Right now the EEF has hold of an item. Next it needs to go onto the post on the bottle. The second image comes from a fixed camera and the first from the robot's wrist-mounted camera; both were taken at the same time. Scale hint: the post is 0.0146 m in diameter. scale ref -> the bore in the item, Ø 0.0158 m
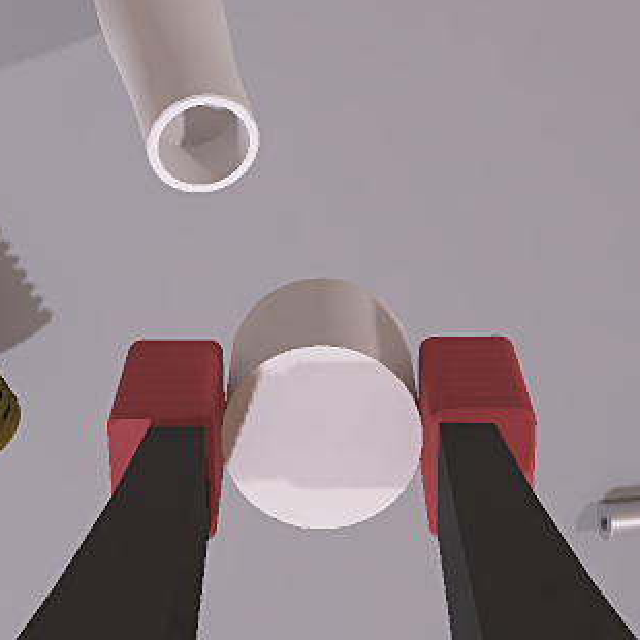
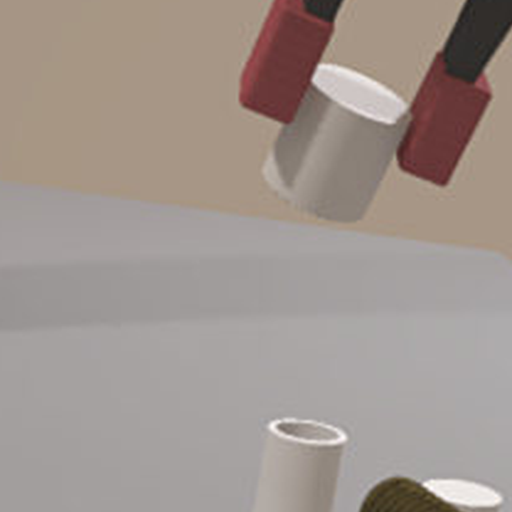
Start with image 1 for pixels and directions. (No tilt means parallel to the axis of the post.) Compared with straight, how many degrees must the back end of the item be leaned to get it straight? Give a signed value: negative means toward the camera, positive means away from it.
+21°

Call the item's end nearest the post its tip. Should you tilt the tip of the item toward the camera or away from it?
toward

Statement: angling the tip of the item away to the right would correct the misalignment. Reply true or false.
false

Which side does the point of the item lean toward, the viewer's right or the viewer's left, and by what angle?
The viewer's right, 7°

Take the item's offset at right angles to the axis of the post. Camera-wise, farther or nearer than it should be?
Farther

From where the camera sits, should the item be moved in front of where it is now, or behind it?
in front
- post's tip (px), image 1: (203, 145)
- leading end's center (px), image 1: (321, 362)
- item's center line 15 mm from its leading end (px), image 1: (321, 417)
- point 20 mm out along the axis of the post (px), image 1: (232, 233)
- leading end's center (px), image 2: (313, 192)
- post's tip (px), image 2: (307, 431)
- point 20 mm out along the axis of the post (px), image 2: (325, 324)
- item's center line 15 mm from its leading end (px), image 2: (347, 120)
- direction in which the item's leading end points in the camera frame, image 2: [-0.45, 0.80, 0.39]
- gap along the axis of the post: 43 mm
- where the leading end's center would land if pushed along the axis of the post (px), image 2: (276, 424)
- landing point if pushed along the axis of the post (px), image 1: (247, 155)

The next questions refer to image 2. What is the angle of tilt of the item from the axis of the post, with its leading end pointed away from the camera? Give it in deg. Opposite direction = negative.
16

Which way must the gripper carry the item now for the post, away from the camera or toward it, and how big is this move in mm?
Toward the camera, 1 mm.

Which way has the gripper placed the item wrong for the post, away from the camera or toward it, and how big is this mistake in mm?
Away from the camera, 1 mm.
